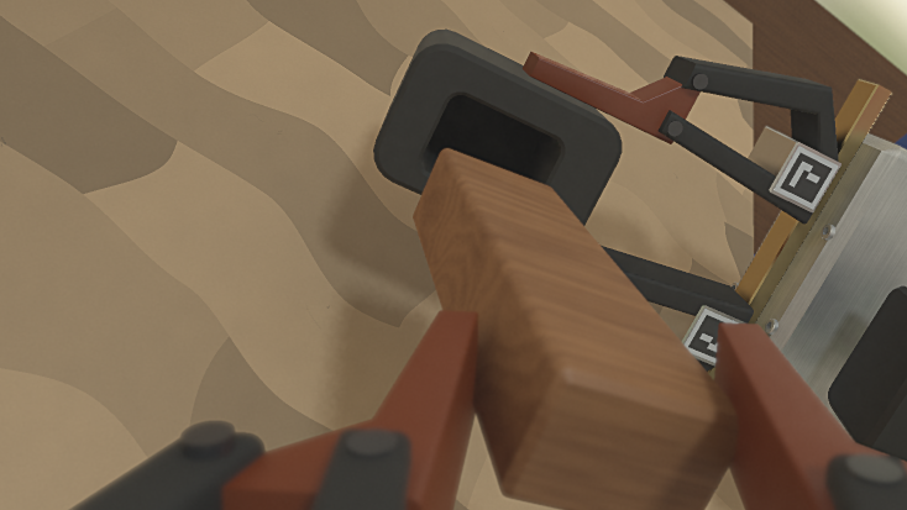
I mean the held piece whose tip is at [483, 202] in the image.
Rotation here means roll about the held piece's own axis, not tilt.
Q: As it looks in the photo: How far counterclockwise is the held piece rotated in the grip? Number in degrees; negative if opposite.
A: -23.8
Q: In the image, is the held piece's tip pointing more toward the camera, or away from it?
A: Away
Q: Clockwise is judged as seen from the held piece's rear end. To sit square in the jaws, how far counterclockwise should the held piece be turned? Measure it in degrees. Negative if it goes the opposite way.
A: 23.8
